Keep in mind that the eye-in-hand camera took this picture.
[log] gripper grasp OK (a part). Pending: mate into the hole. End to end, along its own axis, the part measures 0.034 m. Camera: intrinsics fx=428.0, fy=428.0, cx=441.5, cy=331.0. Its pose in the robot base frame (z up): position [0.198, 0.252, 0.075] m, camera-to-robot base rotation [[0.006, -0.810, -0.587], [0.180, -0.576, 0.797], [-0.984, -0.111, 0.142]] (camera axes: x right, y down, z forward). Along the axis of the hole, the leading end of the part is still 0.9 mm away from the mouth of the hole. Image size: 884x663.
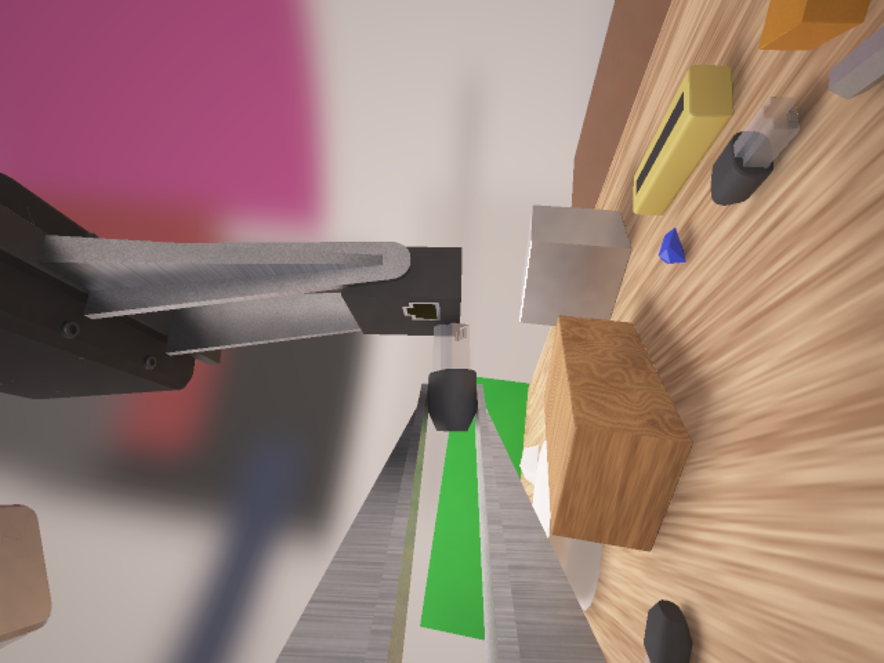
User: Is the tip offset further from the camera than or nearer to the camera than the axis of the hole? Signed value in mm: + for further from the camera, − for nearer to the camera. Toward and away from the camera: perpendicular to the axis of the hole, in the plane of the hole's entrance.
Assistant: 10.5

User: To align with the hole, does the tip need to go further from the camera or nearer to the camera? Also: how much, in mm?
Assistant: nearer, 10.5 mm

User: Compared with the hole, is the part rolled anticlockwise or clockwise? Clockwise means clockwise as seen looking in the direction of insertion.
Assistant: clockwise

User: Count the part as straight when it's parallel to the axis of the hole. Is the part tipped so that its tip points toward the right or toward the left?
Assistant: Its tip points toward the left.

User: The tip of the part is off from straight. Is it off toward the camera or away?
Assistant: toward

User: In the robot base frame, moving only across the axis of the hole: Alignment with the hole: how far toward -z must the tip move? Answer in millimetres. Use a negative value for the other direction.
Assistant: -7.3

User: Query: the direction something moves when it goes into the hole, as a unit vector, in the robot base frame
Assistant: [0.56, 0.82, 0.12]

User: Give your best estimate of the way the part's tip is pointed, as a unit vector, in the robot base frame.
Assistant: [0.65, 0.75, 0.14]

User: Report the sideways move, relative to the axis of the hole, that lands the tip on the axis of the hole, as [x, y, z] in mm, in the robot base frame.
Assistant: [8.9, -7.2, 7.3]

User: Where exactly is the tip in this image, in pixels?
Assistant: [451, 327]

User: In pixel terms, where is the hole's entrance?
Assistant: [425, 311]

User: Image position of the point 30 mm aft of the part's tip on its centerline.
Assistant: [451, 419]

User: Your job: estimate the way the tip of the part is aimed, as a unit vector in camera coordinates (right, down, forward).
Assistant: [0.00, -0.97, 0.23]

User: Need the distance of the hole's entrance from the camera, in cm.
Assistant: 13.2 cm

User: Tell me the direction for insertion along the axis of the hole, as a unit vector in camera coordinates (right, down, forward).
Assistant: [0.03, -0.94, 0.34]

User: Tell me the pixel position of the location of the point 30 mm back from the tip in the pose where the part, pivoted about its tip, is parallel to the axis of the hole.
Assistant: [449, 418]

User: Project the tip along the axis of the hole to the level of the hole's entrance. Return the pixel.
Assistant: [451, 324]
